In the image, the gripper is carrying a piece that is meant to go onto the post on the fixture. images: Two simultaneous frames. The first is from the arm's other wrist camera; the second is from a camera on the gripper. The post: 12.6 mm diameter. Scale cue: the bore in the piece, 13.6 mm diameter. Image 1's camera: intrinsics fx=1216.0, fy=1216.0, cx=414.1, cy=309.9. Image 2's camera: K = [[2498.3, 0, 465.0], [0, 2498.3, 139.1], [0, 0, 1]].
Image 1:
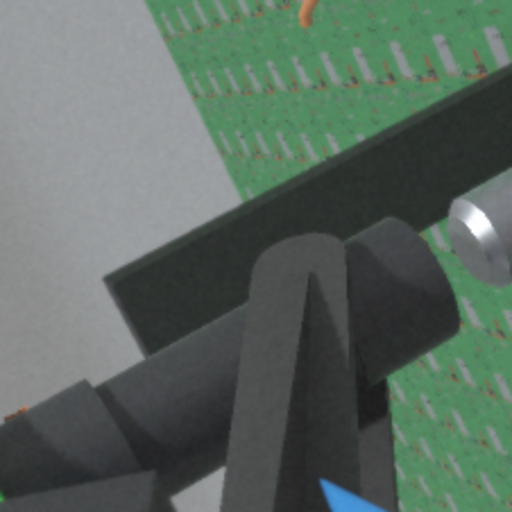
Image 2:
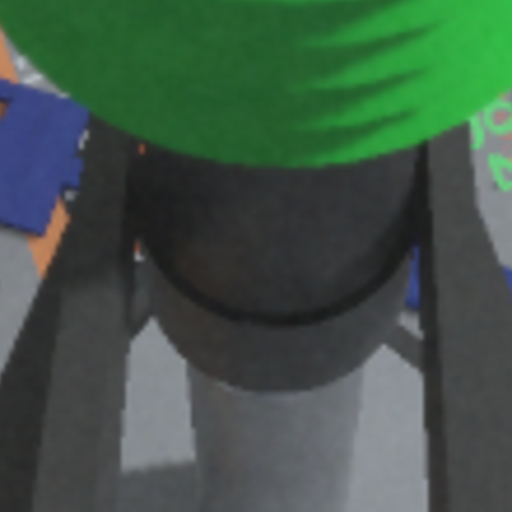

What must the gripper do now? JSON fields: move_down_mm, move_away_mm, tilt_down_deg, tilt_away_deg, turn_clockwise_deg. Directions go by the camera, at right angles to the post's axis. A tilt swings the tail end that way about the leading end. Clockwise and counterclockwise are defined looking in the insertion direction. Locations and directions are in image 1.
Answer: {"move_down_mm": 0.0, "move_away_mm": 0.0, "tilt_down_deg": 0, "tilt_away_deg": 0, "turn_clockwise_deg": 0}
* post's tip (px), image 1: (468, 249)
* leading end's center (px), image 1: (421, 276)
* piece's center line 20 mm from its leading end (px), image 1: (281, 357)
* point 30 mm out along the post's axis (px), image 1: (259, 369)
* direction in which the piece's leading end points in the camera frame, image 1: [0.82, -0.48, 0.30]
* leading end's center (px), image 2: (277, 267)
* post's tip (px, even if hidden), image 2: (276, 303)
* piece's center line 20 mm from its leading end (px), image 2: (279, 148)
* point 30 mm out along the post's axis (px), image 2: (279, 128)
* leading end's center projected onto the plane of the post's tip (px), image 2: (276, 303)
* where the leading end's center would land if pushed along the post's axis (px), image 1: (468, 249)
